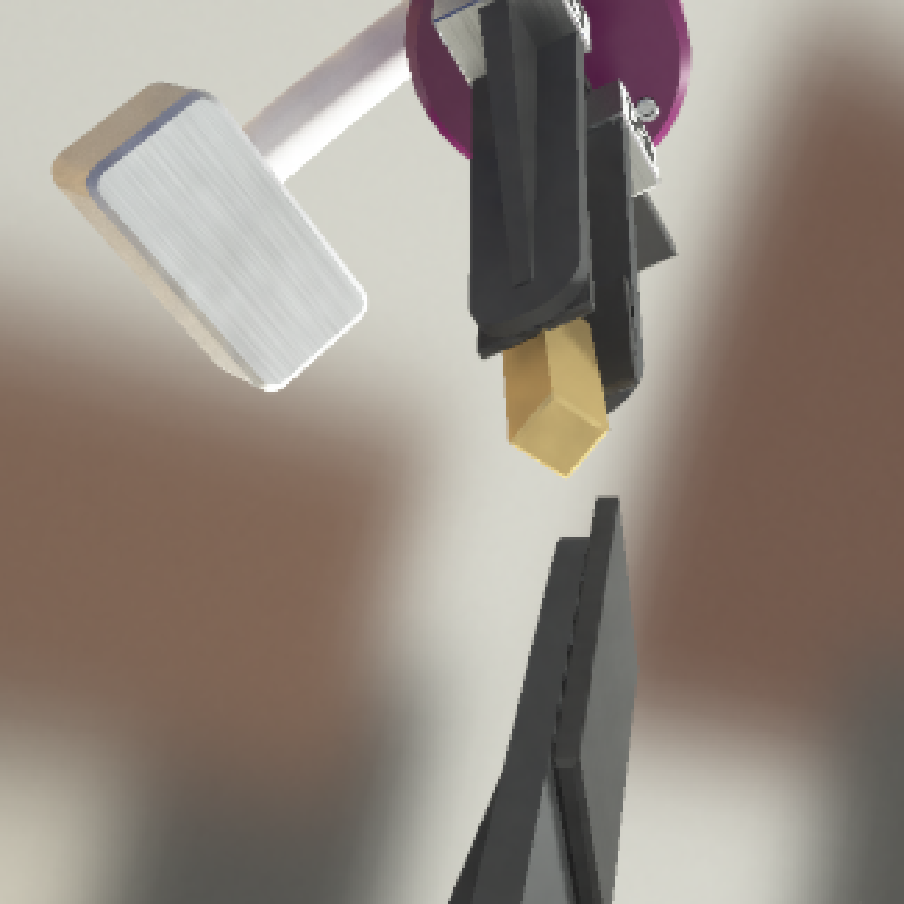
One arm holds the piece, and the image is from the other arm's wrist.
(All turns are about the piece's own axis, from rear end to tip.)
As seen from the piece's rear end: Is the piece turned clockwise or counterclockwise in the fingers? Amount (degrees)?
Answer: Clockwise, 24°

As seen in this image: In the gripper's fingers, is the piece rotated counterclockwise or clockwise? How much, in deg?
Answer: Counterclockwise, 24°
